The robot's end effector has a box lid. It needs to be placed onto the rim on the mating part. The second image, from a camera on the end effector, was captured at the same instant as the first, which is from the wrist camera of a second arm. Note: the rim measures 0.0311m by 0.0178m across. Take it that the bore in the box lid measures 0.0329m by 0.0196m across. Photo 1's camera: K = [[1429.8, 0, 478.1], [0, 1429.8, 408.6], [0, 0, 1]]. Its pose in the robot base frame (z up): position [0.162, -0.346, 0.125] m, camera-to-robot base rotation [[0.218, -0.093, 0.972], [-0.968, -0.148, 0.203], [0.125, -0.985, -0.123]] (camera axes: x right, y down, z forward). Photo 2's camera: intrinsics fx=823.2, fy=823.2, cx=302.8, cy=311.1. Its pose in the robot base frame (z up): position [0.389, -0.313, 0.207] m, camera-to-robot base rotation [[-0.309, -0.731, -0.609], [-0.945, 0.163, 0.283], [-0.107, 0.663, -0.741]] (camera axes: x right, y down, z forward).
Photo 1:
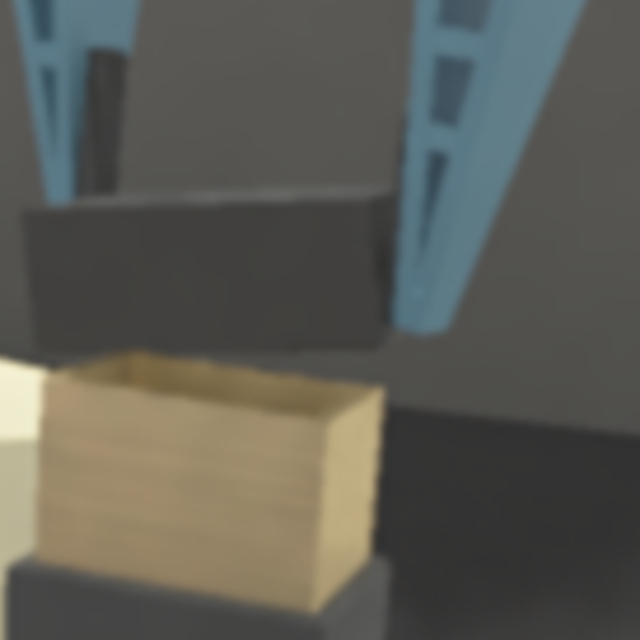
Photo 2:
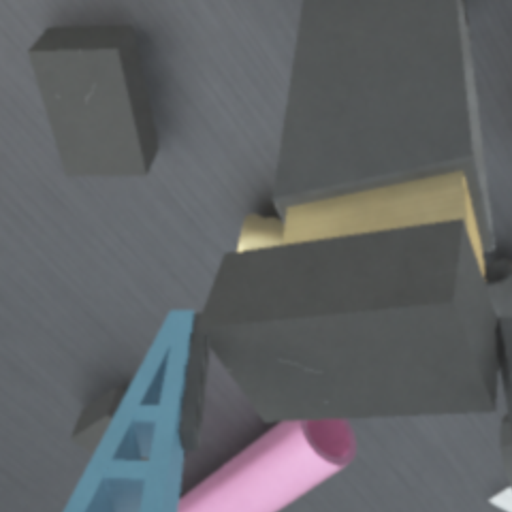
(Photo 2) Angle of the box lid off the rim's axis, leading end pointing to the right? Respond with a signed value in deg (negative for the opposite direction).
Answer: 7.9
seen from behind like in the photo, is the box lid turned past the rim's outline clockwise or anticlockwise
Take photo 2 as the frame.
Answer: anticlockwise
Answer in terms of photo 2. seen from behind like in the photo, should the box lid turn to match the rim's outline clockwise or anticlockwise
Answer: clockwise
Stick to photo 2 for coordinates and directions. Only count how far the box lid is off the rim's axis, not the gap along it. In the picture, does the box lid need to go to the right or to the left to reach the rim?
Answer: It needs to go to the right.
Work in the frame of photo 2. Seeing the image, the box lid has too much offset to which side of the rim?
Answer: The left
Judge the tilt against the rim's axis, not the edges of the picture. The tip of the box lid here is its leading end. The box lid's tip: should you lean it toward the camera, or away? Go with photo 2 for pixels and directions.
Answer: away
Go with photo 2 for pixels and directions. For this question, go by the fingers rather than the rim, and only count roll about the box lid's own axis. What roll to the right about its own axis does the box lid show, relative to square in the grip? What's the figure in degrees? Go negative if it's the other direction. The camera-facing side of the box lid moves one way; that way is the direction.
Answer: -22.9
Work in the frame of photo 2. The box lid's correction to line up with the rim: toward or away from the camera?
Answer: Away
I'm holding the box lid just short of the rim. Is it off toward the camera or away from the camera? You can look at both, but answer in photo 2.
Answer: It's off toward the camera.
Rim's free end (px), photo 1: (217, 383)
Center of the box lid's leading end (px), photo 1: (241, 335)
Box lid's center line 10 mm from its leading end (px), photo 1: (234, 245)
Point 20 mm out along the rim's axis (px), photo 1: (228, 193)
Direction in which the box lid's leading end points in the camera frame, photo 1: [0.04, 0.98, 0.20]
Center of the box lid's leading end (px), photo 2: (363, 290)
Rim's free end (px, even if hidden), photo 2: (384, 307)
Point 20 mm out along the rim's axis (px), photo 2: (383, 407)
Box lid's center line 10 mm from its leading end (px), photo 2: (352, 340)
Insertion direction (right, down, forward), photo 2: [0.07, -0.74, 0.67]
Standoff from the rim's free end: 4 mm
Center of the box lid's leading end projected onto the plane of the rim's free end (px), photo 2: (364, 273)
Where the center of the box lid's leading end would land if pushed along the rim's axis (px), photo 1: (238, 368)
